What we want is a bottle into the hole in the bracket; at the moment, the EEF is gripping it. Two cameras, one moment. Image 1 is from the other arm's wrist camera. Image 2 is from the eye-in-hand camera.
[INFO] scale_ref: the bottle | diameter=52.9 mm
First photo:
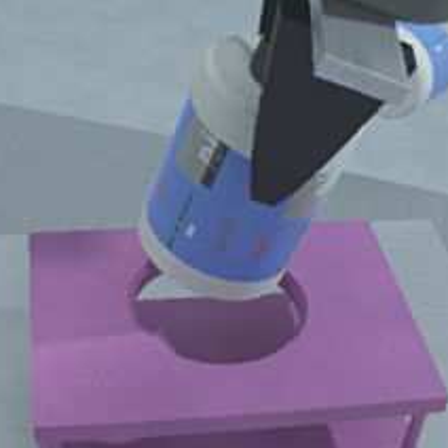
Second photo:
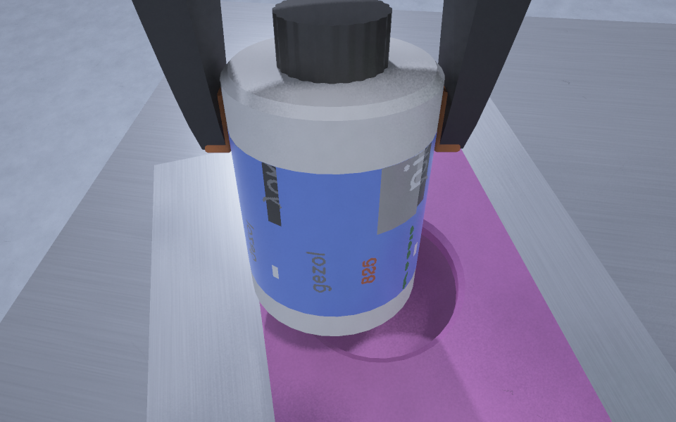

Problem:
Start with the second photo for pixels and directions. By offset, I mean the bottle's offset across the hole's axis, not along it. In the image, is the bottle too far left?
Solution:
Yes
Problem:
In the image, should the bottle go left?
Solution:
No
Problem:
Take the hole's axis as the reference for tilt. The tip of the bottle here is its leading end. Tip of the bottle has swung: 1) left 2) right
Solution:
1
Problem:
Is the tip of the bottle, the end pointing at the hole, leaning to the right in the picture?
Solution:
No
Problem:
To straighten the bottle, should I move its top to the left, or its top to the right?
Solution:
Top to the left
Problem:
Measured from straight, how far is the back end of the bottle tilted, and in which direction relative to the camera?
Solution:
15.7°, away from the camera
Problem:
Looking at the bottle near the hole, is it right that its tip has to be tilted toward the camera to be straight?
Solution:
No
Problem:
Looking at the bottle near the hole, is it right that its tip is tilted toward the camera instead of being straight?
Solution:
Yes
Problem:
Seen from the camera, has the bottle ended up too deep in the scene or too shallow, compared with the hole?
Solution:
Too shallow
